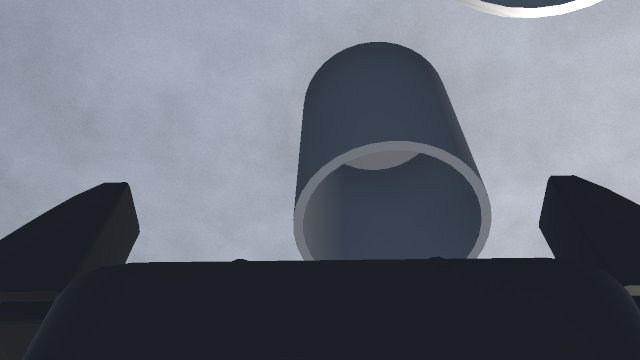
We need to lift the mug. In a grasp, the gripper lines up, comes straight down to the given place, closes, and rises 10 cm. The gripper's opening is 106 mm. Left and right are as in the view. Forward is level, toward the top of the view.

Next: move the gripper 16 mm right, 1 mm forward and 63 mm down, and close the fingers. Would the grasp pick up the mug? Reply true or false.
false

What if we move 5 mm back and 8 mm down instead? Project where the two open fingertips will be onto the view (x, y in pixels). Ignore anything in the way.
(145, 205) and (530, 199)

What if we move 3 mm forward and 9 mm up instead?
(123, 217) and (556, 211)
